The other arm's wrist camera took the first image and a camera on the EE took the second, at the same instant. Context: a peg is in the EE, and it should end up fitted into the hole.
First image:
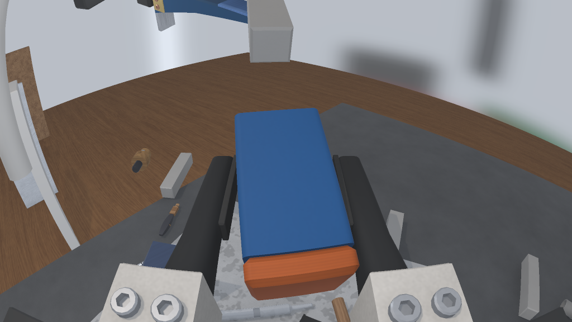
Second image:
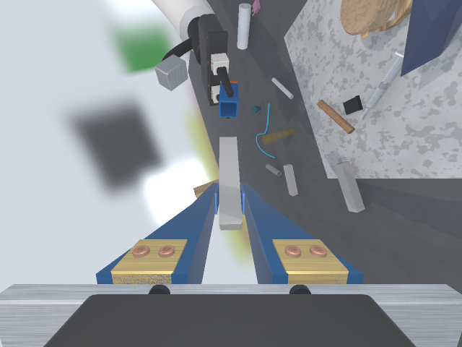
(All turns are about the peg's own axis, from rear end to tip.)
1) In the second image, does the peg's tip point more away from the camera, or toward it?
Away

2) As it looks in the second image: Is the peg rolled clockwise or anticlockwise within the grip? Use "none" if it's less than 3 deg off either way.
none
